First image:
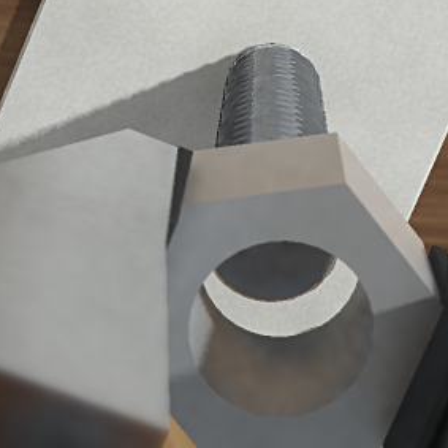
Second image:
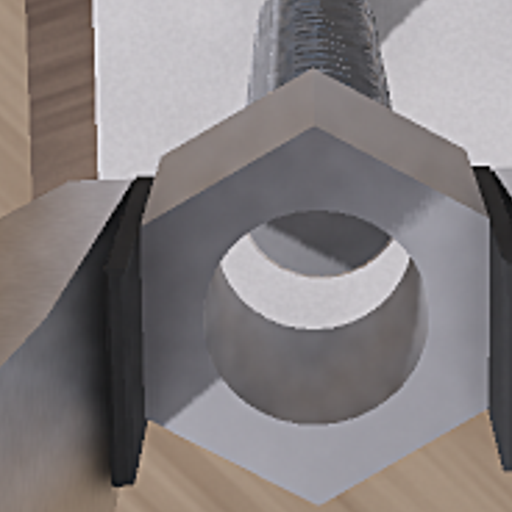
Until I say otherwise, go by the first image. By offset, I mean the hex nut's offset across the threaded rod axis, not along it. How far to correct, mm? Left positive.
0.9 mm
